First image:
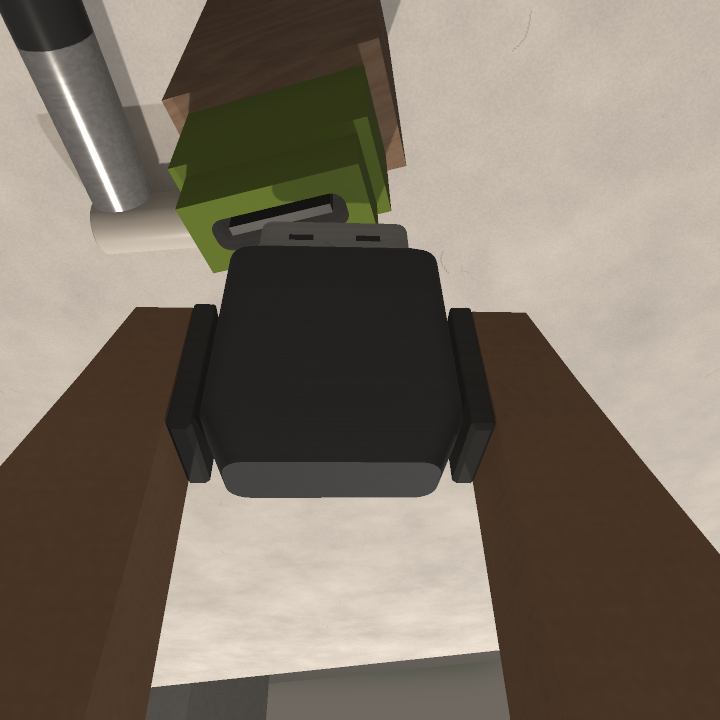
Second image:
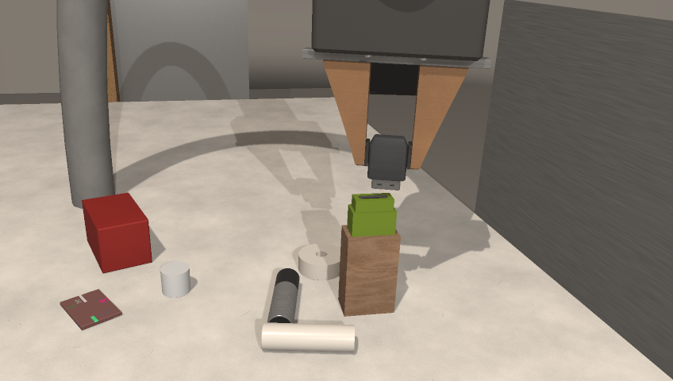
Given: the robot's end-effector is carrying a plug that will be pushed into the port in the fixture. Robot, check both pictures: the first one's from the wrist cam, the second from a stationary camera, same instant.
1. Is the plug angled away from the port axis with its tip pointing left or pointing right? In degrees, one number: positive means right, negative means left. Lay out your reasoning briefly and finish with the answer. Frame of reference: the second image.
Tip at [385, 188]
30 mm back along its center line: [388, 147]
If it were straight, that would be at [388, 147]
The difference has a component of 0.0 px right
At about 1.47 px/mm, that's 0.0 / 1.47 = 0.0 mm
Its back end leans asin(0.0 / 30) = 0° that way
=> 0
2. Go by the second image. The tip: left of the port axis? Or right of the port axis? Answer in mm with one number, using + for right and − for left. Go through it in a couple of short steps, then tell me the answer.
Tip at [385, 188], port at [373, 196]
Gap along the axis ≈ 6.1 mm
Pushed straight in, it lands at [384, 196]
Its miss has a component of 11.7 px right
Scale that way ≈ 1.43 px/mm
Offset = 11.7 / 1.43 = 8.2 mm
=> 8.2
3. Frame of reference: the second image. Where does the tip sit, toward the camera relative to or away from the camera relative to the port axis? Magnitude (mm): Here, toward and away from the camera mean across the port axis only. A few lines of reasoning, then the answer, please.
The second image: tip at [385, 188], port at [373, 196]
The first image: tip at [334, 236], port at [279, 223]
Let g be the gap along the axis, d the offset away from the second image's camera, and s the offset to the right in the second image
s ≈ 8.2 mm
In the second image it looks 6.5 mm out along the axis: 0.93 g + 0.38 d = 6.5
In the first image it looks 0.7 mm out along the axis: 0.59 g - 0.79 d - 0.14 s = 0.7
Solving: g = 6.1 mm, d = 2.2 mm
=> 2.2 mm away
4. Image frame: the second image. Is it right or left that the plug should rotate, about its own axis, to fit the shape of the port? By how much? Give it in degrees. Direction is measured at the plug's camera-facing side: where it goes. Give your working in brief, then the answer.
Across its tip, its midline runs from [371, 187] to [399, 189]
Matched to the port, that would run from [371, 188] to [399, 187]
So it's rolled about 17° left
=> 17° right
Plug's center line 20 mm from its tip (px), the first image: [333, 342]
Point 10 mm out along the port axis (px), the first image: [274, 266]
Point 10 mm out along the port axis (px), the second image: [374, 183]
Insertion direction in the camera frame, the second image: [-0.04, 0.93, 0.37]
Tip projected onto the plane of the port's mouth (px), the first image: [335, 210]
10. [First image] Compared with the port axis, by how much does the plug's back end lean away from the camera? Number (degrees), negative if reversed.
0
